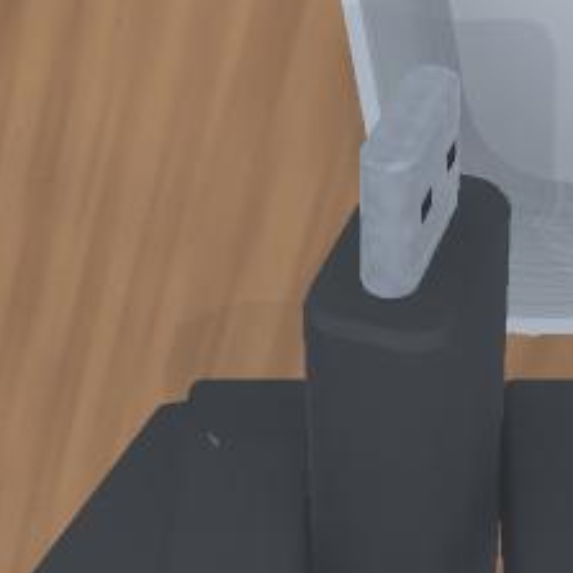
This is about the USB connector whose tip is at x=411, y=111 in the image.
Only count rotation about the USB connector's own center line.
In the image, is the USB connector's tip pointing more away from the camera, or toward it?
toward
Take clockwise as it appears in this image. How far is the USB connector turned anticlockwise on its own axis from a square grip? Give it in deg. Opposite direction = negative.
-18
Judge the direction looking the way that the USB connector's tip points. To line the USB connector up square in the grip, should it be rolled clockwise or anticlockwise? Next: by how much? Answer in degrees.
clockwise, 18°
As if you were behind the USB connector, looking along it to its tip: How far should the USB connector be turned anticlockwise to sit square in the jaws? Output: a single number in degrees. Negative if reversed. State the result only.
-18
